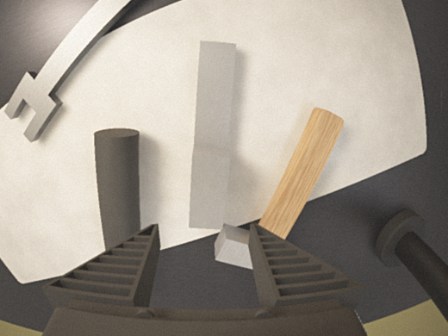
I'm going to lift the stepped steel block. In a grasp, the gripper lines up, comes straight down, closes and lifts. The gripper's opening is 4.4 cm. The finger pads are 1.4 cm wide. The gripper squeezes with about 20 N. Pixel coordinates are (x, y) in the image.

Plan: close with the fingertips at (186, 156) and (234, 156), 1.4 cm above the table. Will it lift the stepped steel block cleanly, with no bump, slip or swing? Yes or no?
Yes
